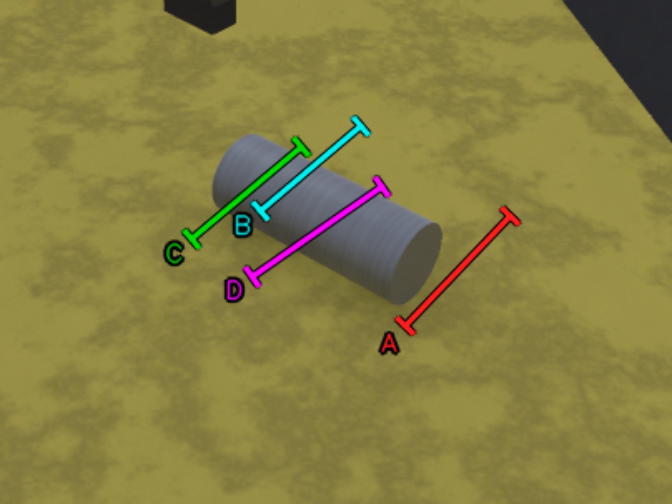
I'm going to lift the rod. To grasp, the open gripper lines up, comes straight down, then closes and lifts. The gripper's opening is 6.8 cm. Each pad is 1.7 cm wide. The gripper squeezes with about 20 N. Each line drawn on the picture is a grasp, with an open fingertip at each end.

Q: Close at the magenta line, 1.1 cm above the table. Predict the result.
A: It's held firmly, and lifts cleanly.
